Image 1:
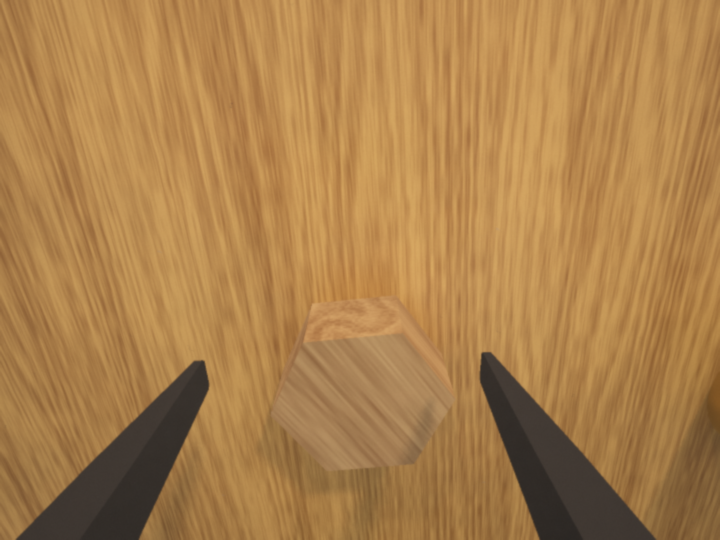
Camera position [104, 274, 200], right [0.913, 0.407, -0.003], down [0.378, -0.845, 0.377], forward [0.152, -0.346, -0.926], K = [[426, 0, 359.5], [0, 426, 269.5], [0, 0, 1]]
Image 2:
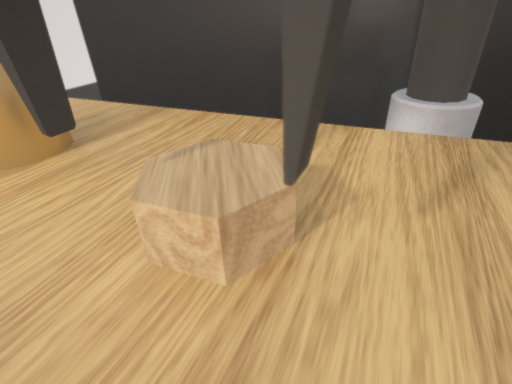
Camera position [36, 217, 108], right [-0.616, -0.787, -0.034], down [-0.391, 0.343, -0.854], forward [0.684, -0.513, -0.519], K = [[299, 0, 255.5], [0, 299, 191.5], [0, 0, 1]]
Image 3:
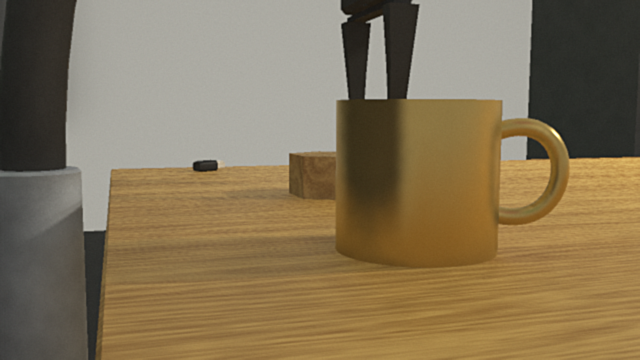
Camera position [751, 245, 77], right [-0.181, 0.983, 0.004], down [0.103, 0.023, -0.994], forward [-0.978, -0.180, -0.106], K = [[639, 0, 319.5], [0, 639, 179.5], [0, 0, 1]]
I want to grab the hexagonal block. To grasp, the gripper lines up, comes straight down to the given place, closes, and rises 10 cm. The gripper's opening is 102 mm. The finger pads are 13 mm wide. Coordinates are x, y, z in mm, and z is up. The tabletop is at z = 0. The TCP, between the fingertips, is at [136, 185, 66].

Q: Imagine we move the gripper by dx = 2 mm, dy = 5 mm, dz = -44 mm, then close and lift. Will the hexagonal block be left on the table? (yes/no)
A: yes
